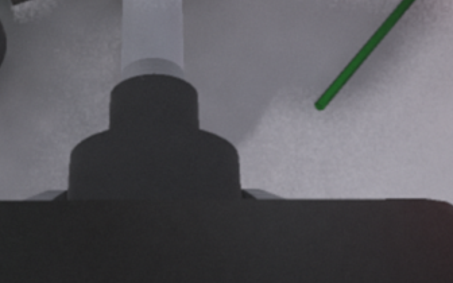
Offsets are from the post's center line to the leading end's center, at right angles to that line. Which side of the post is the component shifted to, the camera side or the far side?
The camera side, 6.4 mm.

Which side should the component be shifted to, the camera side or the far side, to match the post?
The far side, 6.4 mm.
